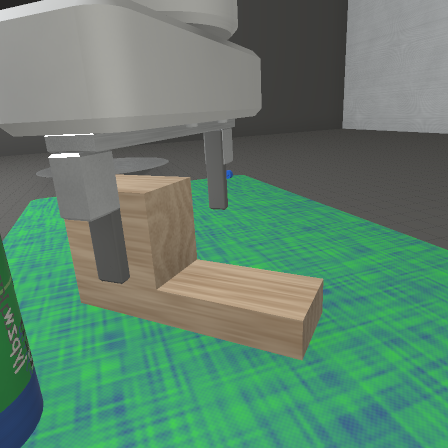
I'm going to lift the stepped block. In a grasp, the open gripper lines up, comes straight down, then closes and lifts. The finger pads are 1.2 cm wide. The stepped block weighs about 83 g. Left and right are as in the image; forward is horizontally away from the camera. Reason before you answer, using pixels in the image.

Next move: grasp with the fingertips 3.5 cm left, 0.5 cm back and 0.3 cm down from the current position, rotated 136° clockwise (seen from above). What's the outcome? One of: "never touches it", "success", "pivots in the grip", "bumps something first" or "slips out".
Open fingertips: (104, 222) and (124, 289)
Their height above the table: 2.3 cm
Way in: clear.
The fingers overlap it by 3.6 cm from their tips.
They meet a corner or a slope.
That's too steep for friction to hold.
Answer: slips out
